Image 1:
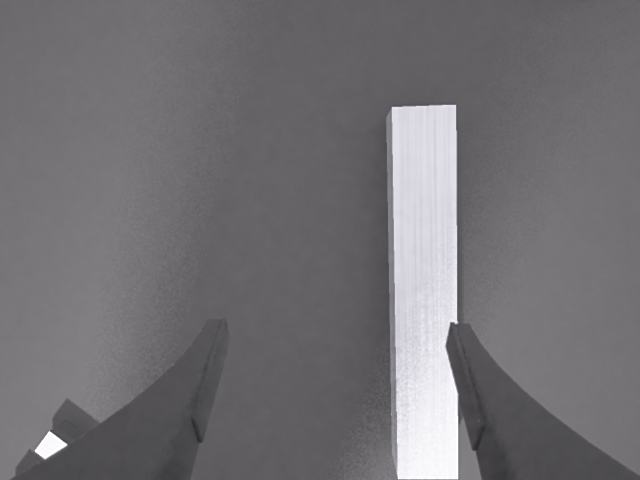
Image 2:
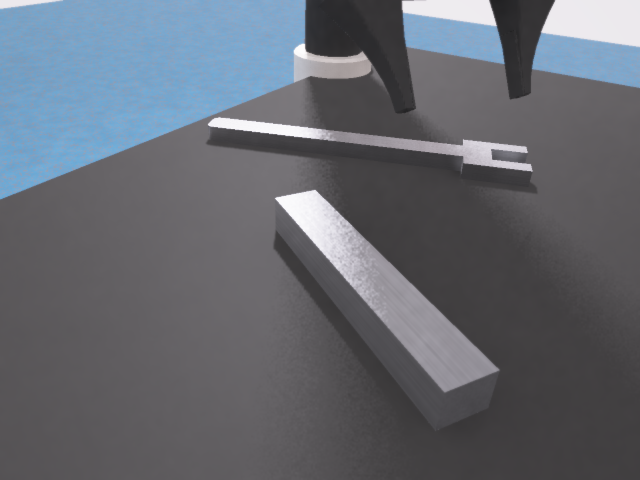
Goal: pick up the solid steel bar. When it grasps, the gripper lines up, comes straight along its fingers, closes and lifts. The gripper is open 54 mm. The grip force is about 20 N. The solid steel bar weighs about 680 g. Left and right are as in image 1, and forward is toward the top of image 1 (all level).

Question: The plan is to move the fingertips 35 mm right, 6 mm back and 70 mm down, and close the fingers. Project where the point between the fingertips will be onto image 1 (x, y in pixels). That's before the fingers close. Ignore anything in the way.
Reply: (423, 298)

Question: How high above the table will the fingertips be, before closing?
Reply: 29 mm

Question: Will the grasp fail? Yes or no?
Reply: Yes

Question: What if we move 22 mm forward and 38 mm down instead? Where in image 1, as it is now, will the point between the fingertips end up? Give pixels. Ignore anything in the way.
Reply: (337, 233)

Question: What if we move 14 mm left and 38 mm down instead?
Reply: (295, 299)

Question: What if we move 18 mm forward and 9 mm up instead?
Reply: (337, 262)

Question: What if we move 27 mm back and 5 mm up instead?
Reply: (336, 447)

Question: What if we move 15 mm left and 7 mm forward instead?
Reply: (275, 304)

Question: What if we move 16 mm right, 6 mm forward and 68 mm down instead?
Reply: (376, 268)

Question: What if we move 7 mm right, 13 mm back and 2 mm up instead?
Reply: (367, 386)
